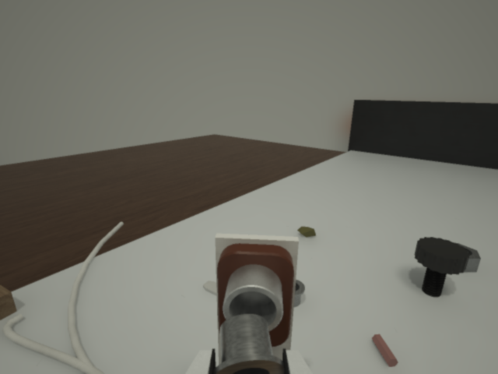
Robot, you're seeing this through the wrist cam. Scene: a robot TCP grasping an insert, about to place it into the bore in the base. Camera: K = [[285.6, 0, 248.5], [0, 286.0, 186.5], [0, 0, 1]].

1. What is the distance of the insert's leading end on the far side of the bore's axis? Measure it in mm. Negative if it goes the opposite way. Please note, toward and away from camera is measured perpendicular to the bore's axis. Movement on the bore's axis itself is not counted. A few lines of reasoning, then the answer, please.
Leading end at [244, 327], bore at [252, 311]
Gap along the axis ≈ 3.7 mm
Pushed straight in, it lands at [244, 320]
Its miss has a component of 10.1 px away from the camera
Scale that way ≈ 1.86 px/mm
Offset = 10.1 / 1.86 = 5.4 mm
Final answer: 5.4
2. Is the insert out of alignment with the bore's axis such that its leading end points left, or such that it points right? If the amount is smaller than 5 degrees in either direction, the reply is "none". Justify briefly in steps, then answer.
Leading end at [244, 327]
10 mm back along its center line: [246, 351]
If it were straight, that would be at [241, 347]
The difference has a component of 5.1 px right
At about 2.55 px/mm, that's 5.1 / 2.55 = 2.0 mm
Its back end leans asin(2.0 / 10) = 12° that way, so its leading end points left
Final answer: left
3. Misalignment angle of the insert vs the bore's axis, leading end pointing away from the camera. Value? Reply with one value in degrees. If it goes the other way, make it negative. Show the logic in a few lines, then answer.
If it were straight, the insert would be seen about 45° from end-on
It's seen about 62° from end-on
Its back end leans 62 - 45 = 17° away from the camera, so its leading end points towards the camera
Final answer: -17
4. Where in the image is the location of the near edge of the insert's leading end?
[246, 313]
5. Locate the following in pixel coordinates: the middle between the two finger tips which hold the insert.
[248, 358]
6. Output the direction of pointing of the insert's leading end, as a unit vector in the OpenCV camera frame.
[-0.12, -0.58, 0.80]
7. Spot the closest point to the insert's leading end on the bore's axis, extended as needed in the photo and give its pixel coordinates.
[252, 317]
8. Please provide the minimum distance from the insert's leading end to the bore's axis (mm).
6.2 mm
